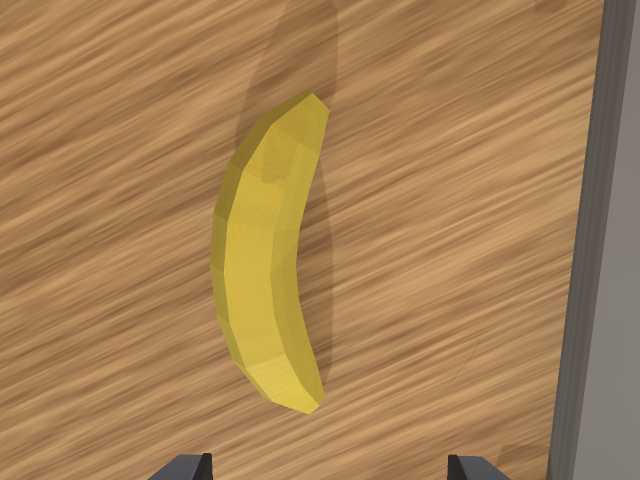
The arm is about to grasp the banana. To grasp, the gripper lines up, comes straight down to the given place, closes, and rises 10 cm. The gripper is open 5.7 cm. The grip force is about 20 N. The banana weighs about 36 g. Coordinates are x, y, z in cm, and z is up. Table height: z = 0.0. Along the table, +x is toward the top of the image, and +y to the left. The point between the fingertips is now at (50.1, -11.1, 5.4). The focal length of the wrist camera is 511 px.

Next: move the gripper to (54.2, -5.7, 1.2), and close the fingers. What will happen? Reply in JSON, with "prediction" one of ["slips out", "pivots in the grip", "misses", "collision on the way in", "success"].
{"prediction": "collision on the way in"}
